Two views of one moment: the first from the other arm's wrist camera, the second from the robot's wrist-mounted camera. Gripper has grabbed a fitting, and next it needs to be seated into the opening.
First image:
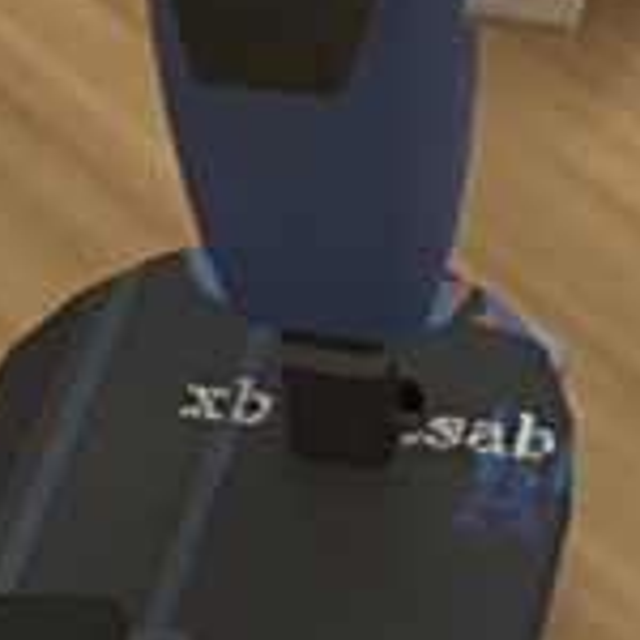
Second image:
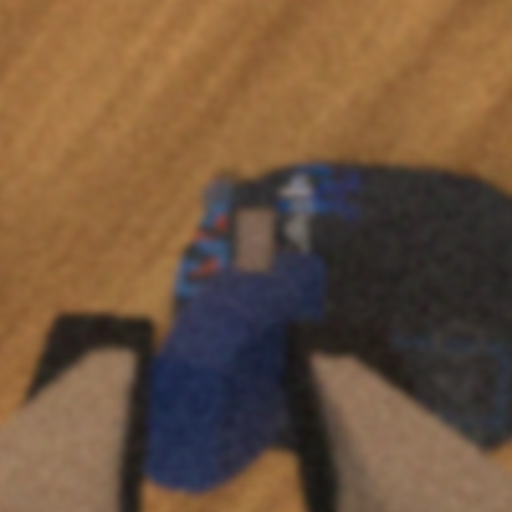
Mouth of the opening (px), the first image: (361, 403)
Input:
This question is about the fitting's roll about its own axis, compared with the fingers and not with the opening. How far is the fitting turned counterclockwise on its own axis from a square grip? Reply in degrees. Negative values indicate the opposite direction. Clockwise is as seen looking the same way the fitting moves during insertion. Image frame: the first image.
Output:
-1
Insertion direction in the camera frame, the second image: [0.13, -0.20, 0.97]
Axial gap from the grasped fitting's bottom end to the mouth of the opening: 0.4 mm
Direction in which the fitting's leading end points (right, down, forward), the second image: [0.28, -0.18, 0.94]
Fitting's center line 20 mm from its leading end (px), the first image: (326, 169)
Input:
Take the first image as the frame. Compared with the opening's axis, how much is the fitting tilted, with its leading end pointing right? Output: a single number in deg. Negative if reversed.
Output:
-4
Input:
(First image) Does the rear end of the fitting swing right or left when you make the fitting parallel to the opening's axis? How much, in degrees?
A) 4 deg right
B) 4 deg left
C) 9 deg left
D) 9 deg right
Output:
B
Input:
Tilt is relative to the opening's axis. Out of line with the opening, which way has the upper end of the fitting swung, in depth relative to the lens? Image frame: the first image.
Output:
Away from the lens
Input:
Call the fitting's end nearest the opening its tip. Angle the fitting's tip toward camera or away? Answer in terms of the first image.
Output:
away
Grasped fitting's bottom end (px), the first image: (344, 446)
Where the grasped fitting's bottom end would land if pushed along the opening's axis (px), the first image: (344, 451)
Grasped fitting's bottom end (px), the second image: (315, 277)
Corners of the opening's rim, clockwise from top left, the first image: (313, 369), (427, 383), (411, 437), (295, 423)
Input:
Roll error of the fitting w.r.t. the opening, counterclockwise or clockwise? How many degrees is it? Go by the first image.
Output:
Clockwise, 1 deg
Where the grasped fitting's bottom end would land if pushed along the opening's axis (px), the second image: (316, 277)
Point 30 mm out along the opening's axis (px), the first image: (308, 25)
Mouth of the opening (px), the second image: (284, 274)
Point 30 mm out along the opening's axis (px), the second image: (263, 349)
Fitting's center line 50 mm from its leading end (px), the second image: (195, 412)
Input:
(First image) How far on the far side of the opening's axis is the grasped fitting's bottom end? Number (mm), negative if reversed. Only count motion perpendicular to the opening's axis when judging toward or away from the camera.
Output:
-3.5
